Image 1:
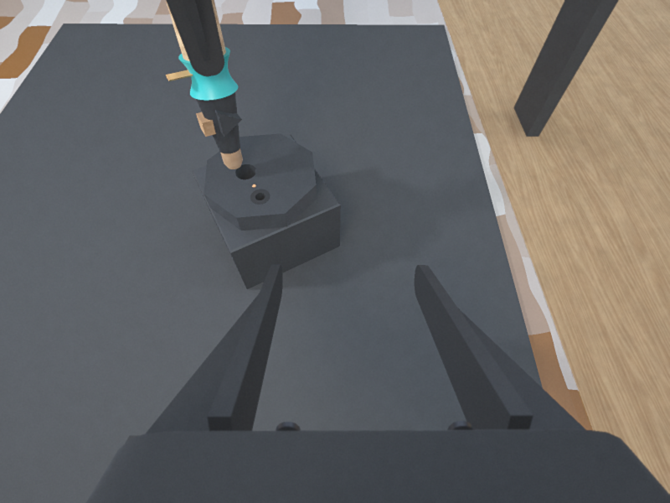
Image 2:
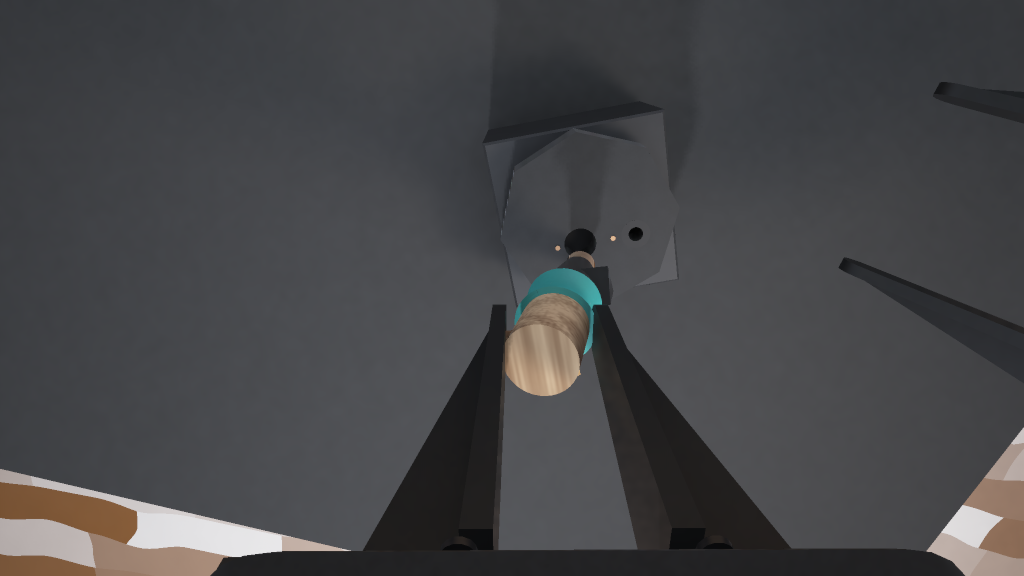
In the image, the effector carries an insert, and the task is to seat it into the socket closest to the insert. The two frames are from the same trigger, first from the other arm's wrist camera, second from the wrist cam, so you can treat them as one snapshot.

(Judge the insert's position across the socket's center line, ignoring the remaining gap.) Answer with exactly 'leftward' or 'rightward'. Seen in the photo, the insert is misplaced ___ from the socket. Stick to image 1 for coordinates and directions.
leftward
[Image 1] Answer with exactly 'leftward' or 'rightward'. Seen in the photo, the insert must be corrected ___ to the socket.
rightward
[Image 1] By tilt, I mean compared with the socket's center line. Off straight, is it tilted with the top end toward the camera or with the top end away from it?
Top away
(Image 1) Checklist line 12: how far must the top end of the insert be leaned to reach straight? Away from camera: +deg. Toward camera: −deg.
-13°
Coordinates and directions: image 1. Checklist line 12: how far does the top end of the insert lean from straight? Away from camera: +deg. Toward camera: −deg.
13°
